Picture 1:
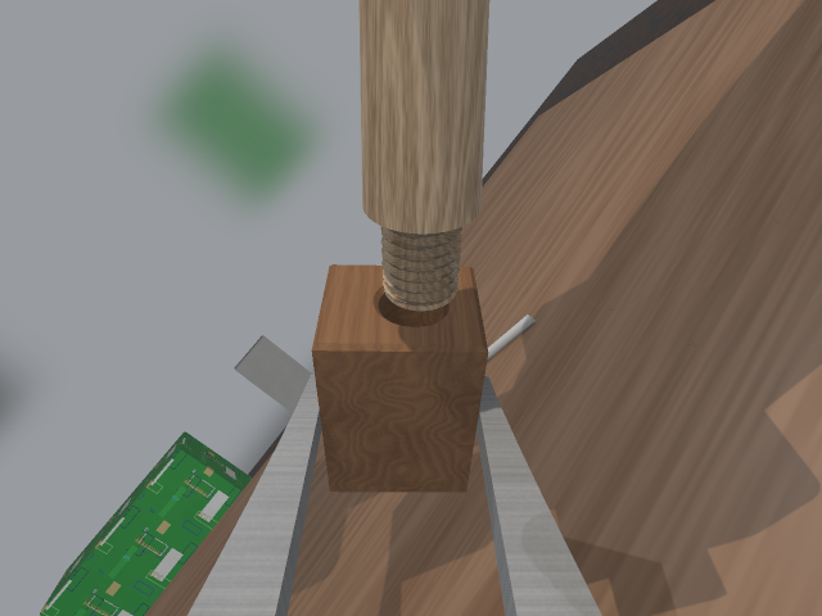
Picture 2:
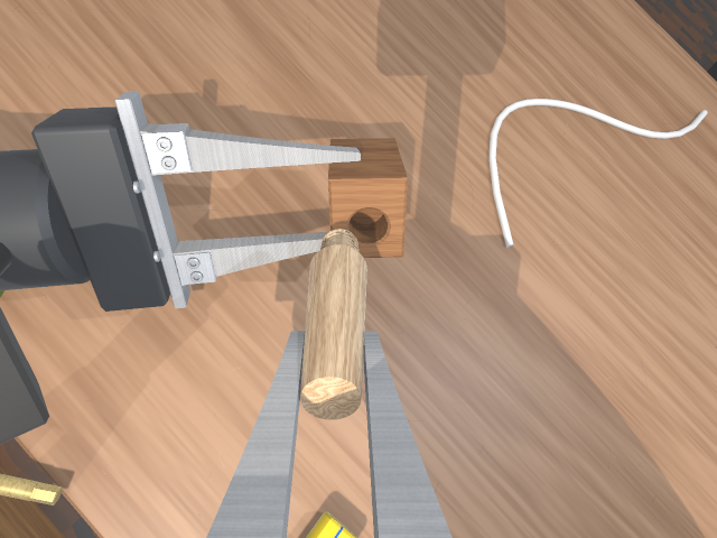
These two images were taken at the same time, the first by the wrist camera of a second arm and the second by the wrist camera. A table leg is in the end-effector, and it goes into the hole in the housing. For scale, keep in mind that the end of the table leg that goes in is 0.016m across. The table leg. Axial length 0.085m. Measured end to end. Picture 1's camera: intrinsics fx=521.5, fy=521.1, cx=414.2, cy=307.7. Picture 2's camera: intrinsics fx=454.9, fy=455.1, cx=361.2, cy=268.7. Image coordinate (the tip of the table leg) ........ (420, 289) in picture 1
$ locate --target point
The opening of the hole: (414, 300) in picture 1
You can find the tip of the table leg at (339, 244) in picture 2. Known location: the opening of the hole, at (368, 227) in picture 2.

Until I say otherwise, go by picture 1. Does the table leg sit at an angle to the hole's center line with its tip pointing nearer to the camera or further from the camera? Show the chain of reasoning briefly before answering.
If it were straight, the table leg would be seen about 54° from end-on
It's seen about 52° from end-on
Its back end leans 54 - 52 = 2° nearer to the camera, so its tip points further from the camera
Answer: Further
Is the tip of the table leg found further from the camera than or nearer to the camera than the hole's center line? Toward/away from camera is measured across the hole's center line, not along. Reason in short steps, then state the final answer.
Picture 1: tip at (420, 289), hole at (414, 300)
Picture 2: tip at (339, 244), hole at (368, 227)
Let g be the gap along the axis, d the offset away from picture 1's camera, and s the offset to the right in picture 1
s ≈ 1.4 mm
In picture 1 it looks 2.5 mm out along the axis: 0.79 g + 0.61 d = 2.5
In picture 2 it looks -12.7 mm across the axis (right is positive): 0.99 d - 0.13 s = -12.7
Solving: g = 12.9 mm, d = -12.6 mm
Answer: Nearer
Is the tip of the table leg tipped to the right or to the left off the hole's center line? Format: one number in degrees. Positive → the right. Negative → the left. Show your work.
Tip at (420, 289)
50 mm back along its center line: (423, 25)
If it were straight, that would be at (431, 23)
The difference has a component of 8.0 px to the left
At about 6.62 px/mm, that's 8.0 / 6.62 = 1.2 mm
Its back end leans asin(1.2 / 50) = 1° that way, so its tip points to the right
Answer: +1
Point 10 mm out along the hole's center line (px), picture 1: (415, 266)
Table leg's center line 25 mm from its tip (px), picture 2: (338, 276)
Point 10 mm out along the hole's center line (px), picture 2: (369, 238)
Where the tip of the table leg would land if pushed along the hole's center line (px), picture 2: (340, 230)
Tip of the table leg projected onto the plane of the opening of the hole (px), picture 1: (418, 334)
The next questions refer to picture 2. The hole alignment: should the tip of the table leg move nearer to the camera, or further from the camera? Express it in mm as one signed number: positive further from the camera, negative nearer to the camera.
-0.5
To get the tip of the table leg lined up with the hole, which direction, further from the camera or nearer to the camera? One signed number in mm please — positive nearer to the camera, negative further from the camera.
+0.5
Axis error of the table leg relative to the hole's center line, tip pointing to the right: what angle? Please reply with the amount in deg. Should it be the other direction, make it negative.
+1
